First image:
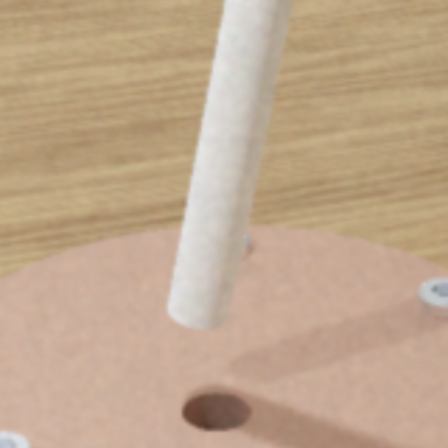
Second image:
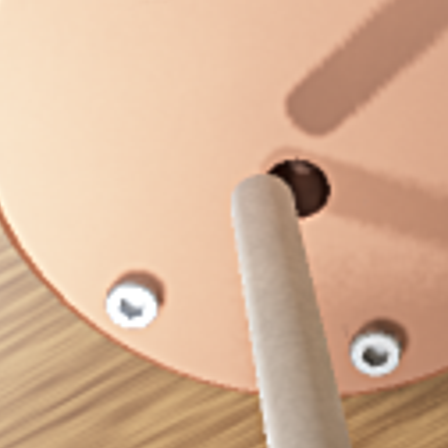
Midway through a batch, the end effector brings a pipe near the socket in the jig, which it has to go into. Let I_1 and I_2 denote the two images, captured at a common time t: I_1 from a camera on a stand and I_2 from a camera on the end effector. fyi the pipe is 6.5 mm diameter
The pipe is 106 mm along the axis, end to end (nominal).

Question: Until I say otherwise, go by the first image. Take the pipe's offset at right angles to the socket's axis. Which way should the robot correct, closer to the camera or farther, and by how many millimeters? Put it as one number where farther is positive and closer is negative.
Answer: -4.2 mm
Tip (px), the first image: (198, 312)
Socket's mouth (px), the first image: (216, 411)
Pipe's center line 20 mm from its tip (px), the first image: (231, 143)
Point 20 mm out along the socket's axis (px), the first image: (217, 243)
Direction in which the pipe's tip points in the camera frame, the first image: [-0.17, 0.90, 0.40]
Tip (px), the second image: (261, 202)
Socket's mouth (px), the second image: (296, 189)
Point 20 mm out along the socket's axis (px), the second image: (284, 286)
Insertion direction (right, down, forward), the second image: [0.01, -0.50, 0.87]
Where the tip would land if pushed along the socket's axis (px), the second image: (268, 159)
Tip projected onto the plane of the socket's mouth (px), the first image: (198, 390)
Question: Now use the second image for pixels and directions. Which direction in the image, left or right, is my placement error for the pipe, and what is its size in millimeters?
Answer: Left, 3.4 mm
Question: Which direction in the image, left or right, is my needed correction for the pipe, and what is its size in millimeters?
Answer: Right, 3.4 mm
